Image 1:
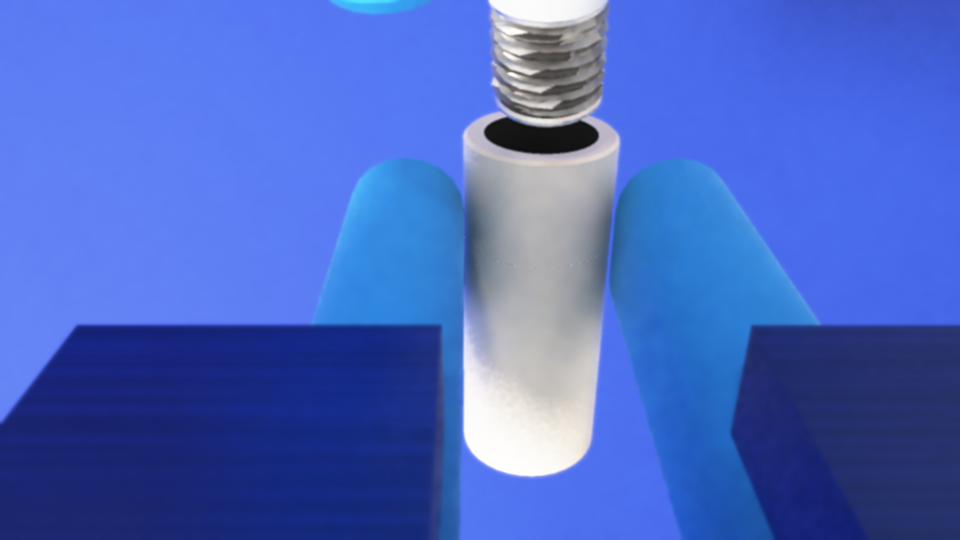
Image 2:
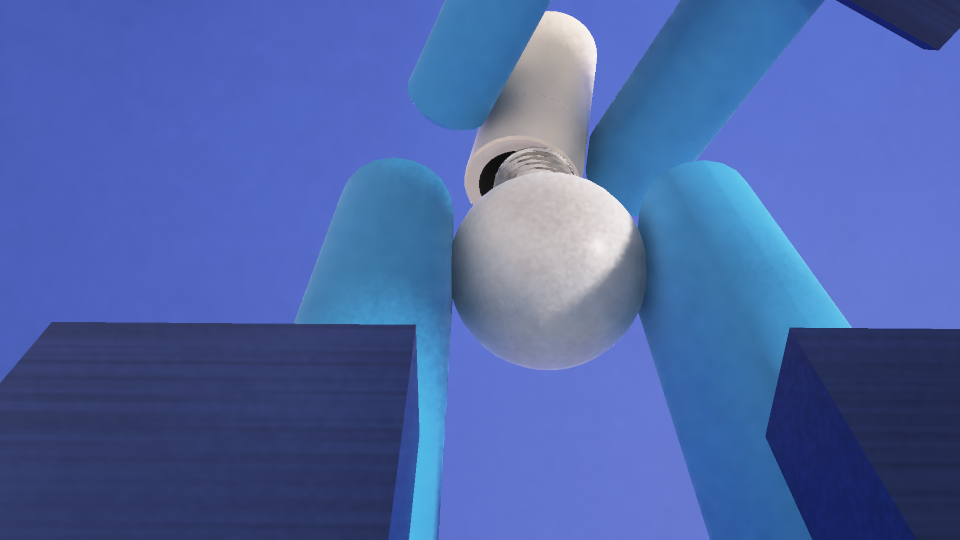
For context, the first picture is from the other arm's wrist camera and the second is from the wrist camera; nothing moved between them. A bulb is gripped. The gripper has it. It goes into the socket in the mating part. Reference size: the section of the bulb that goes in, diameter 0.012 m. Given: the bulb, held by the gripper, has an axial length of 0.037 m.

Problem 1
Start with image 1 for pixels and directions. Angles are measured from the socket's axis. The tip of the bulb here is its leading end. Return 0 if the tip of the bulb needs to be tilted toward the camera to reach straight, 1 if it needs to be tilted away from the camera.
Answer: 0
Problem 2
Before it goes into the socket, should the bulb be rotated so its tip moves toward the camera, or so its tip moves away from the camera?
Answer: It should be rotated so its tip moves toward the camera.
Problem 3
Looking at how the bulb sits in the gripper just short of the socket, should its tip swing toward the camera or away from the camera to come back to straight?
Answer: Its tip should swing 14.9° toward the camera.
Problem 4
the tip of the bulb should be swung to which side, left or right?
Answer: left
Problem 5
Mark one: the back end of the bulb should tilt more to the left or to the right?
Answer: right
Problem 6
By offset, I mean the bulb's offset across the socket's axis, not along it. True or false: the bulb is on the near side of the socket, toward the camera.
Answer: True
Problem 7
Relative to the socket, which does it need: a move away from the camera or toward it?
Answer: away
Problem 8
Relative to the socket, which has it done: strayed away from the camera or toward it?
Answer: toward
